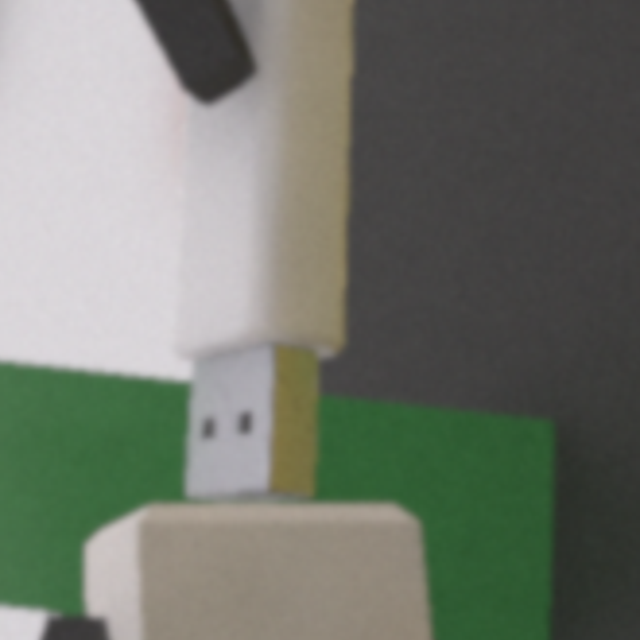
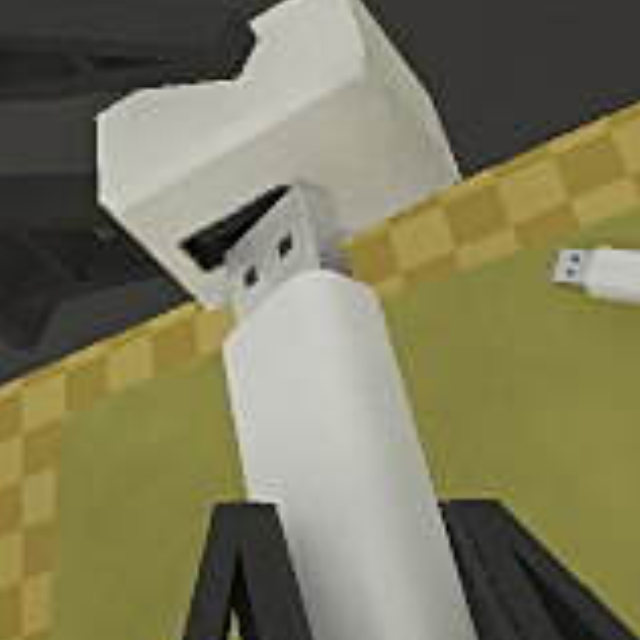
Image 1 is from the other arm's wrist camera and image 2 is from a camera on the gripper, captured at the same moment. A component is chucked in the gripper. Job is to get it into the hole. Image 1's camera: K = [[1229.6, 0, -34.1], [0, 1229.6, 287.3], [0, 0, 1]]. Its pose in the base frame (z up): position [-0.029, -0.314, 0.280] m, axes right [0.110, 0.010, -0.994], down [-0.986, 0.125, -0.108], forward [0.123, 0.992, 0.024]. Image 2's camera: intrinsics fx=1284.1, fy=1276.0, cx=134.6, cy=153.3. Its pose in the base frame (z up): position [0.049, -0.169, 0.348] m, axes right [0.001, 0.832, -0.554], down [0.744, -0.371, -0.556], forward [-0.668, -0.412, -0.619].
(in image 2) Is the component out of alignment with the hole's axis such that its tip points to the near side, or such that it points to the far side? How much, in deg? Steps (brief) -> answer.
If it were straight, the component would be seen about 42° from end-on
It's seen about 48° from end-on
Its back end leans 48 - 42 = 6° to the far side, so its tip points to the near side
Final answer: Near side, 6 degrees
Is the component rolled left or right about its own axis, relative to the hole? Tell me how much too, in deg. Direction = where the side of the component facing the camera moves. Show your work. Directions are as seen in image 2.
Across its tip, its midline runs from x=239, y=261 to x=314, y=189
Matched to the hole, that would run from x=225, y=252 to x=328, y=198
So it's rolled about 20° left
Final answer: Left, 20 degrees
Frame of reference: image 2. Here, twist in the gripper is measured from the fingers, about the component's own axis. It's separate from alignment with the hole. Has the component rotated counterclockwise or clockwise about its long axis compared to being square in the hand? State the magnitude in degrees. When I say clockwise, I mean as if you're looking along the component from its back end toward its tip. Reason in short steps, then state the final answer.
Across its tip, its midline runs from x=239, y=261 to x=314, y=189
Square in the fingers, that would run from x=268, y=265 to x=283, y=183
So it's rolled about 32° clockwise
Final answer: Clockwise, 32 degrees
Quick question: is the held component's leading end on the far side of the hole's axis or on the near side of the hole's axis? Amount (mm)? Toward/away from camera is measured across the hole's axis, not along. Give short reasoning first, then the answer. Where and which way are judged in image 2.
Image 2: tip at x=276, y=226, hole at x=244, y=230
Image 1: tip at x=246, y=498, hole at x=254, y=514
Let g be the gap along the axis, d the offset away from image 2's camera, and s the offset to the right in image 2
s ≈ 3.2 mm
In image 2 it looks 0.1 mm out along the axis: 0.67 g + 0.74 d - 0.01 s = 0.1
In image 1 it looks 1.2 mm out along the axis: 1.0 g + 0.01 d - 0.08 s = 1.2
Solving: g = 1.5 mm, d = -1.2 mm
Final answer: Near side, 1.2 mm
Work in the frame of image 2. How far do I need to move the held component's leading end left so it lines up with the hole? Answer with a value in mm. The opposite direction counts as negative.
3.2
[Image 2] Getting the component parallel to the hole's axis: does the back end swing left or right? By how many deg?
Left, 1 degree
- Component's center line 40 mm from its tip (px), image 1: x=267, y=47
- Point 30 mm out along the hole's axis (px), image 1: x=231, y=156
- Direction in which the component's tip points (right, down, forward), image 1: [-0.10, 0.97, -0.23]
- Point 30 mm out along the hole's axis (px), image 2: x=286, y=469
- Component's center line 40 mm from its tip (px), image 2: x=362, y=603
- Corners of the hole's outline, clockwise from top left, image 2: x=179, y=243, x=284, y=185, x=310, y=215, x=206, y=272
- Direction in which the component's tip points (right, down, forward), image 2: [-0.09, -0.69, 0.72]
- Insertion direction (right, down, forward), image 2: [-0.05, -0.62, 0.79]
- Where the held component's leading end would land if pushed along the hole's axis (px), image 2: x=274, y=216
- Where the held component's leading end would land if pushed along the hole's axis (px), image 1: x=247, y=517
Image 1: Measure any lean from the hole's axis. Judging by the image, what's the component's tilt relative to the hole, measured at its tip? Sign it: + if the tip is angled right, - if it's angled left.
-6°
